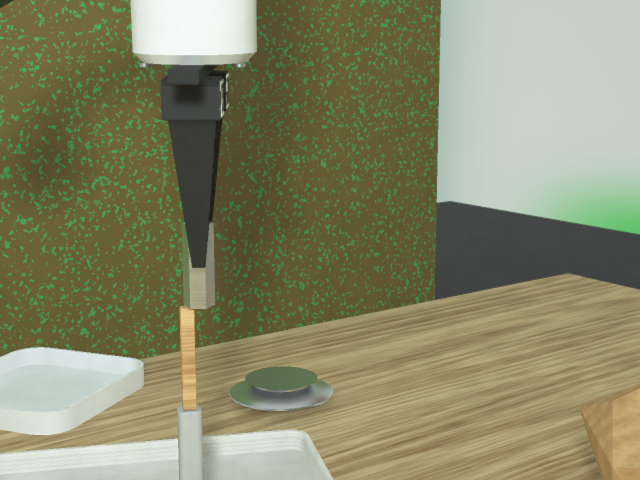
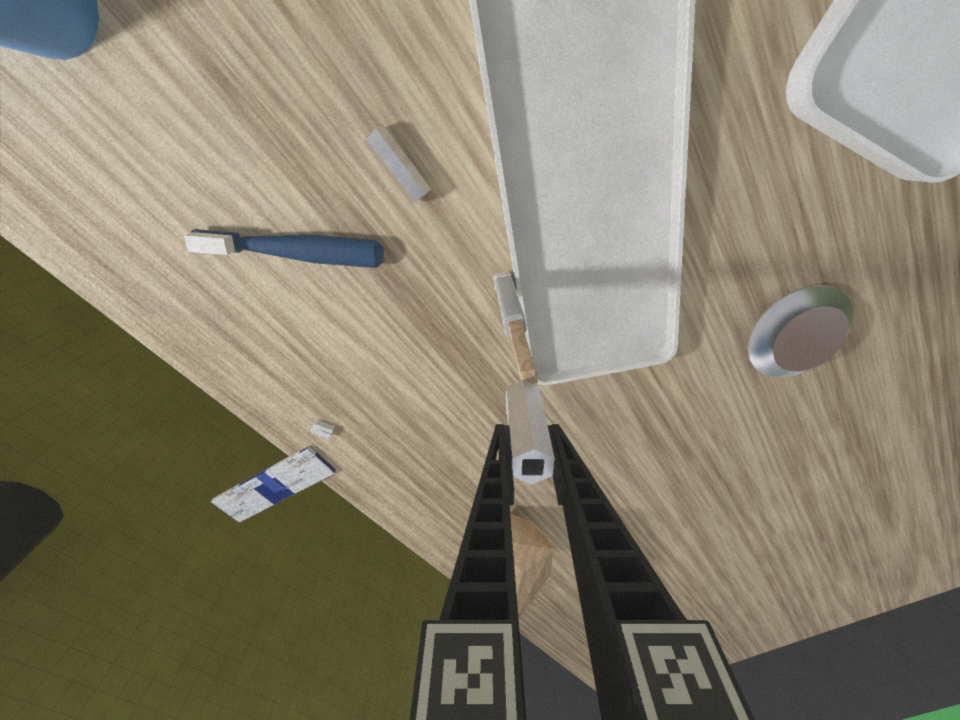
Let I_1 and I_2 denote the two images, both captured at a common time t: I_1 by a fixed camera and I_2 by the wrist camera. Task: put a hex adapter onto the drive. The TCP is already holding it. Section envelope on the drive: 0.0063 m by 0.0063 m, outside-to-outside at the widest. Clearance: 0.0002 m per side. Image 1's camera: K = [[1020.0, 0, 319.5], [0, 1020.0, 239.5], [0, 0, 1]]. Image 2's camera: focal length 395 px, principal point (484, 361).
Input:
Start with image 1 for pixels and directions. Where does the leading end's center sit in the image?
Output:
(199, 305)

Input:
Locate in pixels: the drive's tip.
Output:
(186, 306)

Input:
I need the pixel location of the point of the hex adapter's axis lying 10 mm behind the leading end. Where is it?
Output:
(199, 284)

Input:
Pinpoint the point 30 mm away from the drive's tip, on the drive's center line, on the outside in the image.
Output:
(185, 243)

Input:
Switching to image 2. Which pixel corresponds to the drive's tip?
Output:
(529, 378)

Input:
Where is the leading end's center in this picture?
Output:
(522, 394)

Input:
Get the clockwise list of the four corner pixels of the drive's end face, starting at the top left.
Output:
(521, 374), (535, 371), (537, 383), (523, 385)

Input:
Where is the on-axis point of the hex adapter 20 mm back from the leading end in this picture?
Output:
(526, 427)

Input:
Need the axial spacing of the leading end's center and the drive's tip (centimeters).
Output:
0.16

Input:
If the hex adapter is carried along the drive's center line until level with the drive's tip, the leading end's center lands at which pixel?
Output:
(521, 392)

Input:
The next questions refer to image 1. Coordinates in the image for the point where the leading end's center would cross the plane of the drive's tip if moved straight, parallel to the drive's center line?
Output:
(199, 308)

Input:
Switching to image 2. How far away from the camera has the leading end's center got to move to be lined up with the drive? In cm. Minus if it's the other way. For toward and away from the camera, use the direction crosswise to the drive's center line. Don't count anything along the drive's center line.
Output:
-0.53

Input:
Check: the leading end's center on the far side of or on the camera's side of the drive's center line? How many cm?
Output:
0.53 cm to the far side

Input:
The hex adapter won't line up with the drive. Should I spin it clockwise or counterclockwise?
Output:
Spin it 12° counterclockwise.

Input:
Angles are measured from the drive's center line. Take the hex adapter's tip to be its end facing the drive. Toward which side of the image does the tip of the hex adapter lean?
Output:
Right

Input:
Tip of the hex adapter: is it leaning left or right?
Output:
Right.
